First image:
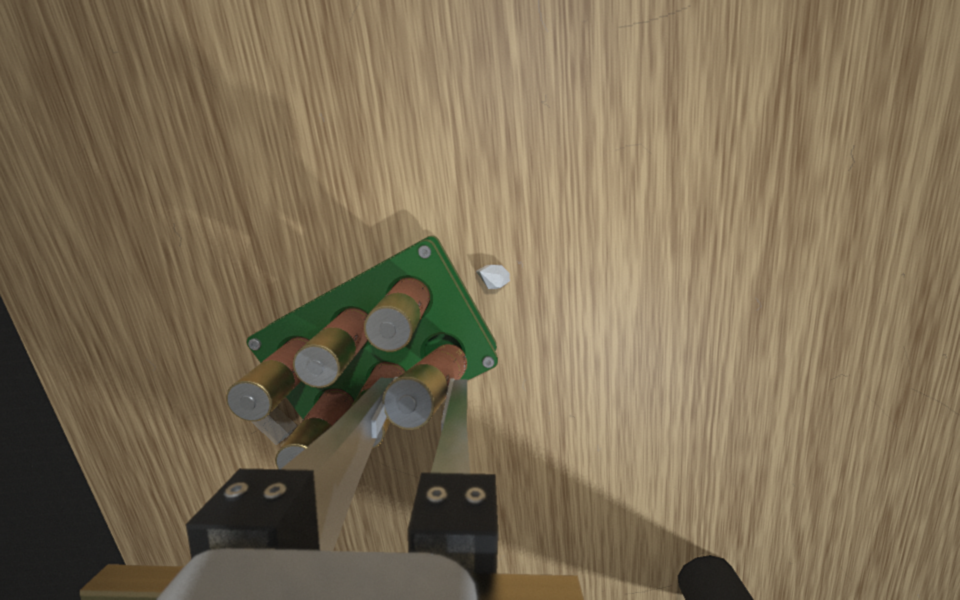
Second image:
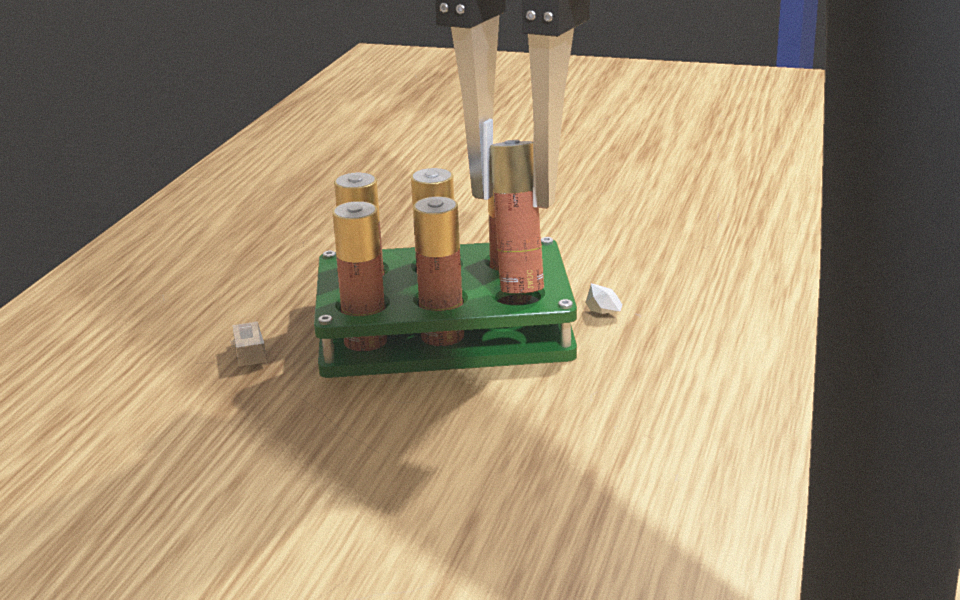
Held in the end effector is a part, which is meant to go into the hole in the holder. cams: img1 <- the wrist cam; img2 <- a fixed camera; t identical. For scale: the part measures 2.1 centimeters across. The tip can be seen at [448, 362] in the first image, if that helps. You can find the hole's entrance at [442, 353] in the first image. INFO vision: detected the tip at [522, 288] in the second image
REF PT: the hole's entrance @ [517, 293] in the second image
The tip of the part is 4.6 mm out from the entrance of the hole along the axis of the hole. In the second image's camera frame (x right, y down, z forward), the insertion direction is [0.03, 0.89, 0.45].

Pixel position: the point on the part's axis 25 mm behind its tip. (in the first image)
[437, 373]
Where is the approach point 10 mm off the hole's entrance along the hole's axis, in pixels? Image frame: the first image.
[441, 360]
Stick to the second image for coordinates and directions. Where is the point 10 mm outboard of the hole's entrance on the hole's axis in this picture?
[517, 274]
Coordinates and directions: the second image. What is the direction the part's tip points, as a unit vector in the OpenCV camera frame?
[0.07, 0.97, 0.21]
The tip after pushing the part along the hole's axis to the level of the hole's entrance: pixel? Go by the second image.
[522, 297]
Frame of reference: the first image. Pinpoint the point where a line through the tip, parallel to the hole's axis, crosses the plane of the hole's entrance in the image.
[449, 359]
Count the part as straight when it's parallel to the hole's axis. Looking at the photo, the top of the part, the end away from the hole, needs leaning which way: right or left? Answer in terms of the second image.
right
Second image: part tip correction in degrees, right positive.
-3
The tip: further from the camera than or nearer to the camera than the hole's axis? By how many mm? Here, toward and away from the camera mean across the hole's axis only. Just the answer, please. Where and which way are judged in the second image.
Nearer, 4.8 mm
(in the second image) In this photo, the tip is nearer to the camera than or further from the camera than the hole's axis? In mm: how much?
Nearer, 4.8 mm
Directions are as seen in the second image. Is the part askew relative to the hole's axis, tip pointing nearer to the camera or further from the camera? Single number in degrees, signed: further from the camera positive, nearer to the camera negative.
-15
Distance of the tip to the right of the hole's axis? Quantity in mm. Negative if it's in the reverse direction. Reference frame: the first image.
4.6
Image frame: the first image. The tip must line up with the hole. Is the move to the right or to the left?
Left
